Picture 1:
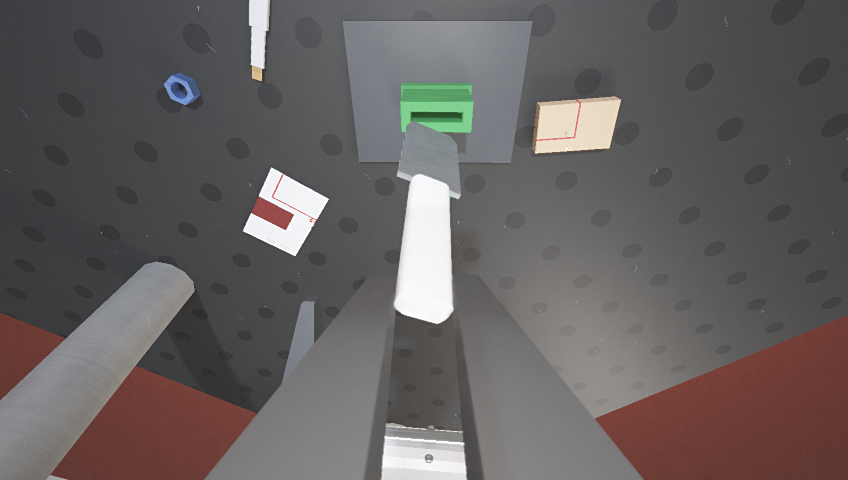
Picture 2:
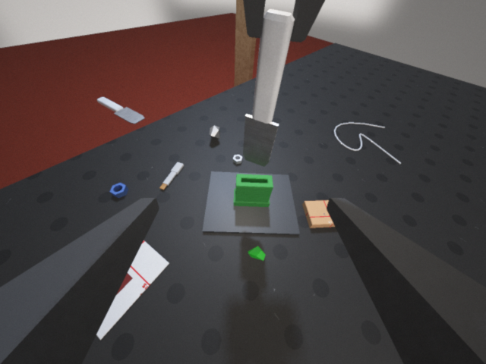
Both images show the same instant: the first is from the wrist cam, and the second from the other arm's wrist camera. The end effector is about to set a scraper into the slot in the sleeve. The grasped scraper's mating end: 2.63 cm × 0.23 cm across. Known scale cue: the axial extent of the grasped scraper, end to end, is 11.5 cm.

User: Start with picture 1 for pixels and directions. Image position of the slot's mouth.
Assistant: (436, 117)
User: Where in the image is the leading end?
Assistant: (432, 129)
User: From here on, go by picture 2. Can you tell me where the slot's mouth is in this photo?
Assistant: (254, 180)
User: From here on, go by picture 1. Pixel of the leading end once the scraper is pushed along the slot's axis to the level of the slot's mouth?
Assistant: (432, 114)
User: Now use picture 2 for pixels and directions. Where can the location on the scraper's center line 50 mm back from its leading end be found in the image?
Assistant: (261, 123)
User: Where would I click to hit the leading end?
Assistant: (254, 162)
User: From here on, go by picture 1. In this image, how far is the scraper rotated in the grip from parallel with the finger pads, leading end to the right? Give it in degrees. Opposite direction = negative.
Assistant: 2
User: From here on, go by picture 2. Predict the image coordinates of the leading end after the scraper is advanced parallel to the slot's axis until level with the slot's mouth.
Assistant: (252, 179)
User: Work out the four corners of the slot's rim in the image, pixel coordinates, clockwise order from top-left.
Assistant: (241, 177), (267, 178), (267, 182), (241, 181)
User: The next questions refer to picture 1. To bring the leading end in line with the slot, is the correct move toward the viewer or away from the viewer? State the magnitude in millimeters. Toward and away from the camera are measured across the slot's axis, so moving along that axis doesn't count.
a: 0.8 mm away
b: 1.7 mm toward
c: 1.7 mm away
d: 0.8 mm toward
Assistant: c
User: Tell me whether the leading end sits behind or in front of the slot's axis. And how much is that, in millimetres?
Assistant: In front, 1.7 mm
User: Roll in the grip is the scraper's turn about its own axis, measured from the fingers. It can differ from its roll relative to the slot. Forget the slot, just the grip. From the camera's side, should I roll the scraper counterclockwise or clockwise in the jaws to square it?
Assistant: counterclockwise
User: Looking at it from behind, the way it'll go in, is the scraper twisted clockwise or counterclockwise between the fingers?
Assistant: clockwise
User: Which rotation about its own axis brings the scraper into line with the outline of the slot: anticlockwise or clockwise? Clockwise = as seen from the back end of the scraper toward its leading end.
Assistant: Anticlockwise
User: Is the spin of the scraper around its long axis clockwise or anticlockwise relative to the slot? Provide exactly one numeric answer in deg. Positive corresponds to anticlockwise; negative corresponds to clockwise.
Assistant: -22
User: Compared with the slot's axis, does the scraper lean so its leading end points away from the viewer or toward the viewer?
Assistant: Toward
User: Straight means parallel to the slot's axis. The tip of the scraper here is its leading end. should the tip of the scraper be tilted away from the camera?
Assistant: yes
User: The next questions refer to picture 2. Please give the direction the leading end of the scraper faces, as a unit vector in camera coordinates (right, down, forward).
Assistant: [-0.04, 0.53, 0.85]
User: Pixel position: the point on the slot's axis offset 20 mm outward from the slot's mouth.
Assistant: (256, 168)
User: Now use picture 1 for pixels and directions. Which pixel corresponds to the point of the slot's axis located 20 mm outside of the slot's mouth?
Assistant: (436, 128)
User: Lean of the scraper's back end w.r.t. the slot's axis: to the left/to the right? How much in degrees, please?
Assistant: Left, 1°
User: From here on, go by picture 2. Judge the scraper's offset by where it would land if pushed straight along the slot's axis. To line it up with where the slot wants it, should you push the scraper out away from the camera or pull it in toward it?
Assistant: Pull in
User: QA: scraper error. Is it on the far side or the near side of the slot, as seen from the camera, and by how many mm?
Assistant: Far side, 1.1 mm
